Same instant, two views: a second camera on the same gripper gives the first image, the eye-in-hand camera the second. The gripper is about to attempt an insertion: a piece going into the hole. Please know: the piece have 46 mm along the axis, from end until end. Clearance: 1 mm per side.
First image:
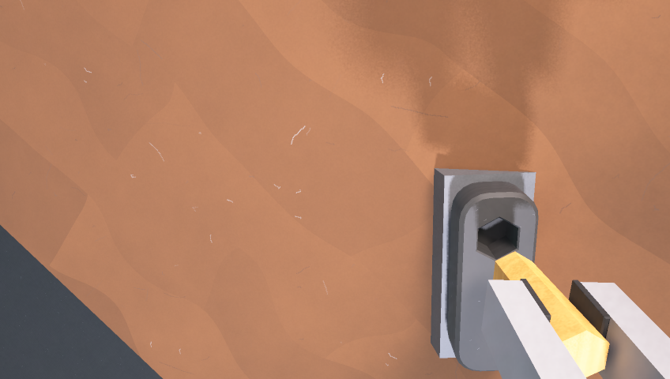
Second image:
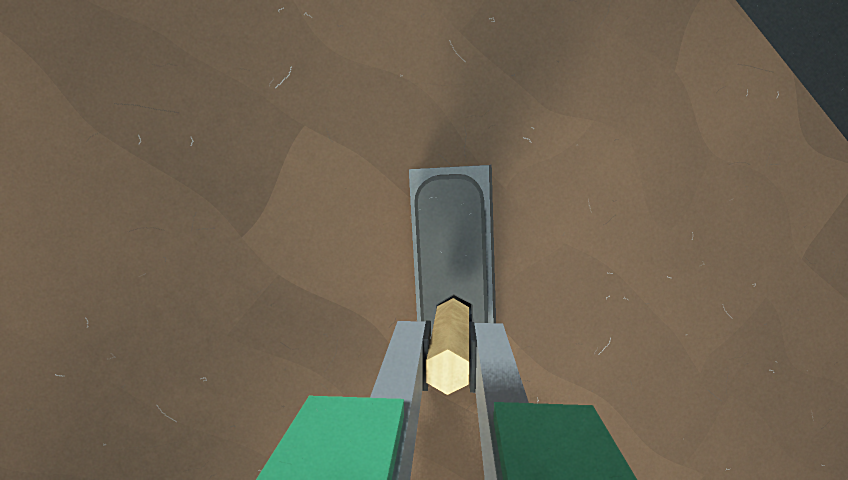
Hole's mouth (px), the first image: (498, 239)
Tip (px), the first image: (512, 271)
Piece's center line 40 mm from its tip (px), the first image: (569, 341)
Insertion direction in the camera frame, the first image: [0.01, -0.30, 0.95]
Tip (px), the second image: (453, 315)
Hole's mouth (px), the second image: (454, 314)
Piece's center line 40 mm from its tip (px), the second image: (448, 362)
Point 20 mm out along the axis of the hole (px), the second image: (454, 331)
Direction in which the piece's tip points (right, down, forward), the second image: [0.09, -0.20, 0.98]
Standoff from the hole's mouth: 15.2 mm
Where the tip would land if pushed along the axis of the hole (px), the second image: (453, 303)
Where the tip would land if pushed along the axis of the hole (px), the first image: (498, 251)
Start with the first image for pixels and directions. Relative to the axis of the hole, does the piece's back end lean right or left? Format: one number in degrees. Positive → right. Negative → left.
+1
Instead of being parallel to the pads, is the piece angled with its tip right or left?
Left
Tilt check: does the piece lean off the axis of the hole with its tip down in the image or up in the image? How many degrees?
Down, 2°
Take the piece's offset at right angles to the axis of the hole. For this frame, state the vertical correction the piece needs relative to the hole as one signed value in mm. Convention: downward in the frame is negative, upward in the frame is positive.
+4.5 mm
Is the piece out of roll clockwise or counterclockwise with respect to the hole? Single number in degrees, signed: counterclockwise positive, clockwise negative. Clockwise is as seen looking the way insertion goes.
-3
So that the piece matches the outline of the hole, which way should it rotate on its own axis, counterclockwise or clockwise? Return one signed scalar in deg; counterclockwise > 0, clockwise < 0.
+3
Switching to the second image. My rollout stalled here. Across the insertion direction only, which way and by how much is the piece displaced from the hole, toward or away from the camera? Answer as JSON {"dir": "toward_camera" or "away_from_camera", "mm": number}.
{"dir": "toward_camera", "mm": 4.5}
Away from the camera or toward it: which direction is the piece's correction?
Away from the camera.
